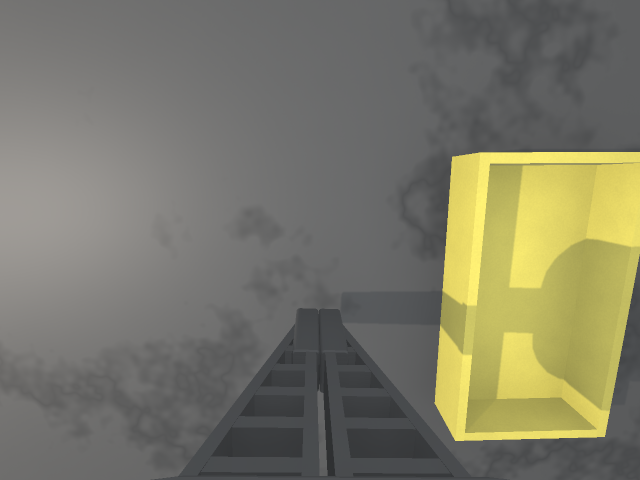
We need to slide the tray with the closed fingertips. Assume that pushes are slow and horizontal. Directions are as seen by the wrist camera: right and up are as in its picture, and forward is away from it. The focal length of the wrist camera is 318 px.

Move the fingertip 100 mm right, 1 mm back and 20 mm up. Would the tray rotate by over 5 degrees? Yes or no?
Yes
